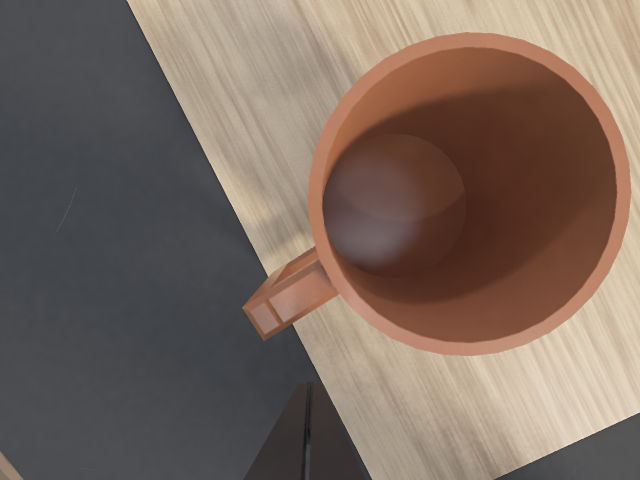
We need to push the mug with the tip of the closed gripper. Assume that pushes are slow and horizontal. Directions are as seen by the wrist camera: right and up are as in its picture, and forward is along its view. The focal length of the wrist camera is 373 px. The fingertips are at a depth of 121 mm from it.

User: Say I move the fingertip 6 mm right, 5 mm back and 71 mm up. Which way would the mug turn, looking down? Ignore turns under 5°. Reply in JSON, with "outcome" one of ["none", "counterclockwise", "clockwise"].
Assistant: {"outcome": "clockwise"}
